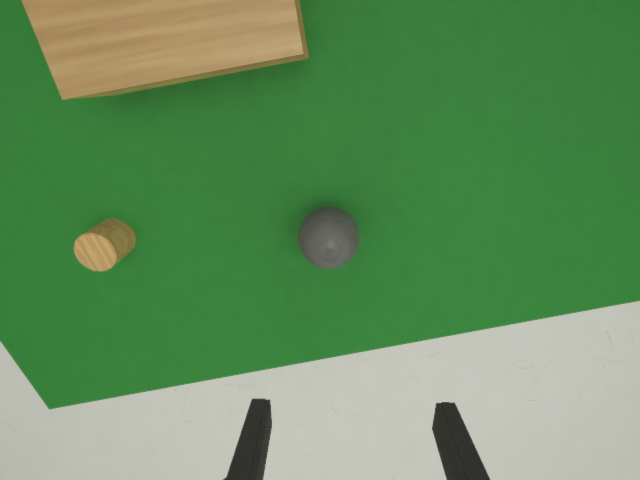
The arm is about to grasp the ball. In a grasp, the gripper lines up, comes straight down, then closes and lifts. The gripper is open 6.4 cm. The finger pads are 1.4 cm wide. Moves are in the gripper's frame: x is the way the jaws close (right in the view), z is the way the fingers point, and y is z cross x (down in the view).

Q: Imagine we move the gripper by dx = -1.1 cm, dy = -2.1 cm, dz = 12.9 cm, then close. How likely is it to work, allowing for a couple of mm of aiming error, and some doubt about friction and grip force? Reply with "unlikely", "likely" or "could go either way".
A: likely
